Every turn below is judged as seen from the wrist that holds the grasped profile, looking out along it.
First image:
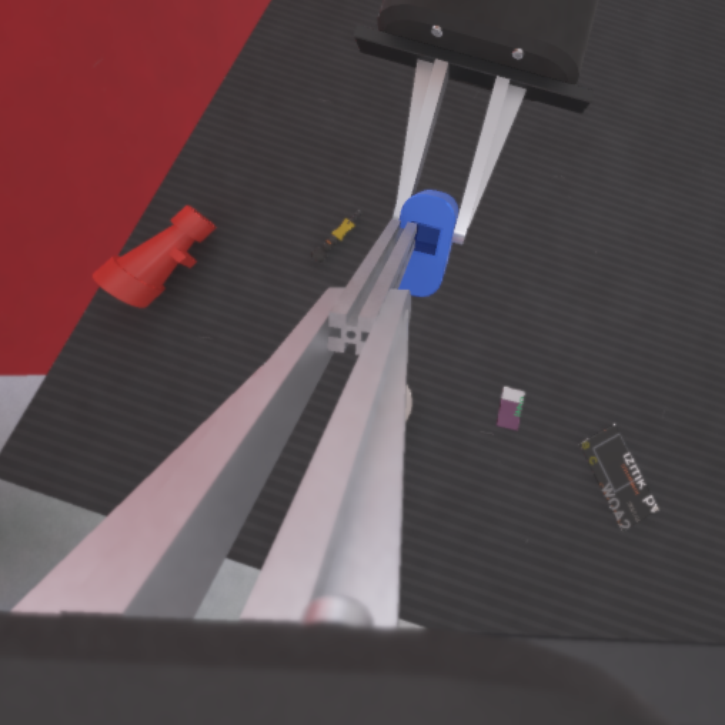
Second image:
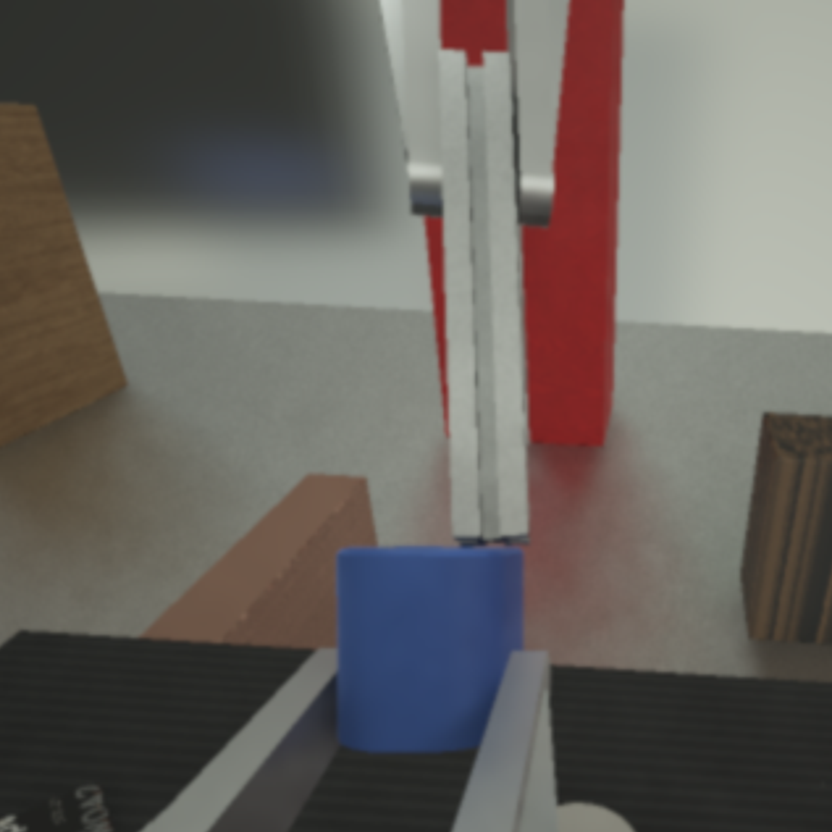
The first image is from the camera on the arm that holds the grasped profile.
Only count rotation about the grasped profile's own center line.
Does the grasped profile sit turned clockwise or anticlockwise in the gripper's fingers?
clockwise
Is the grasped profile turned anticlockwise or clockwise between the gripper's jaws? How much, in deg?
clockwise, 8°
